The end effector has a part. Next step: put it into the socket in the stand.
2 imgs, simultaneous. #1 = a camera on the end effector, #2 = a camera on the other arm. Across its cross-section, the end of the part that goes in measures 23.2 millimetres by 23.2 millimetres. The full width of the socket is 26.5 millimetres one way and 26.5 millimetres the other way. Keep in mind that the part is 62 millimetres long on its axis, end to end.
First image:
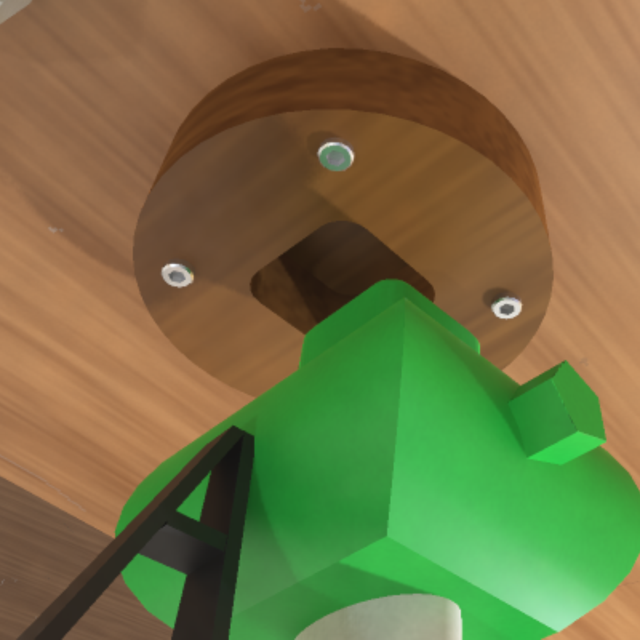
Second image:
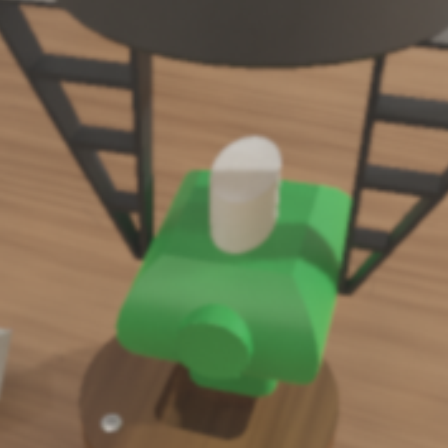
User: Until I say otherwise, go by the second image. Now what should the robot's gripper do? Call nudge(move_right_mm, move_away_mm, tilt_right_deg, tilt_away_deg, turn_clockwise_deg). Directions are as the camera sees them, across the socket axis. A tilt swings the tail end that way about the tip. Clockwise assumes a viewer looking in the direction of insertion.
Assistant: nudge(-8.2, -4.2, 1, 0, 2)
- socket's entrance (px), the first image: [343, 291]
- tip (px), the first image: [392, 339]
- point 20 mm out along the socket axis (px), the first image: [332, 380]
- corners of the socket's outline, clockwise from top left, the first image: [236, 286], [344, 209], [447, 297], [342, 361]
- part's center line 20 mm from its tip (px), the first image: [385, 438]
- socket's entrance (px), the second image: [208, 397]
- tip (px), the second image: [239, 362]
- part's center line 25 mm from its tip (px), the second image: [241, 294]
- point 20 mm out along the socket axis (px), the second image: [209, 347]
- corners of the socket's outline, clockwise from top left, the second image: [178, 355], [266, 375], [241, 444], [148, 421]
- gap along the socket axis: 10 mm
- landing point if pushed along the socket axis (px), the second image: [237, 387]
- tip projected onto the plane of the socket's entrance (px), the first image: [394, 296]
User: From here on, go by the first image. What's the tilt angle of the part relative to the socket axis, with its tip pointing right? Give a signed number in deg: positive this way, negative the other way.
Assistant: 1
